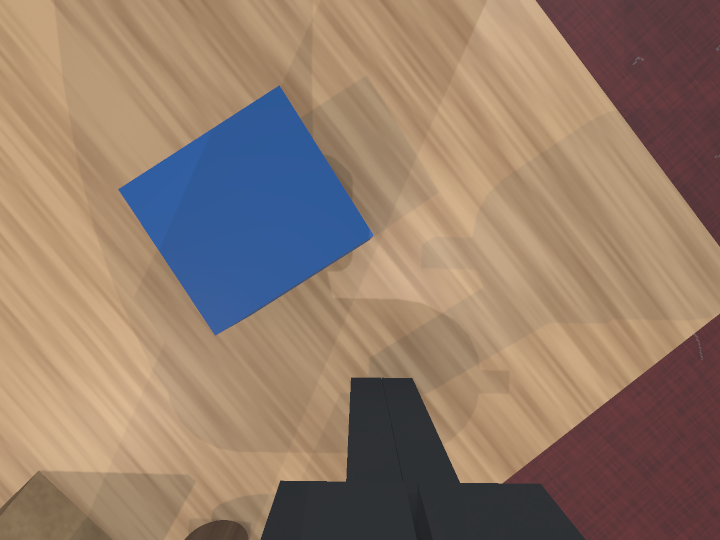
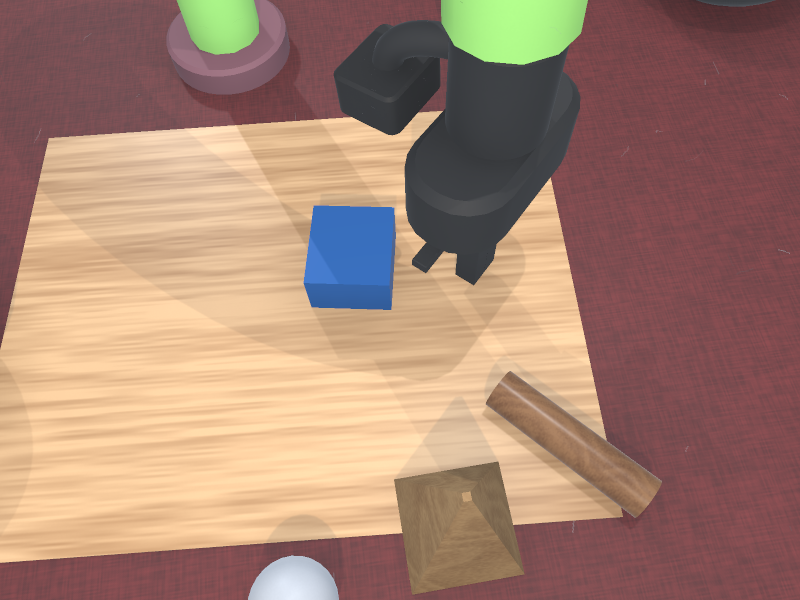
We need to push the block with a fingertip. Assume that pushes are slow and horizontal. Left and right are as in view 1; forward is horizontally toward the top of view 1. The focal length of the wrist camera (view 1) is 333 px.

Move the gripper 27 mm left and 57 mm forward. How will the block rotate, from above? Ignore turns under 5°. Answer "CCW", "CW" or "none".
CCW

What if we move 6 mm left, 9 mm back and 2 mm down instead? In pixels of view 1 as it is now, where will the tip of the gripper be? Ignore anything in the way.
[364, 416]

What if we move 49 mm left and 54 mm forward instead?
[246, 247]

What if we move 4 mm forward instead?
[380, 384]
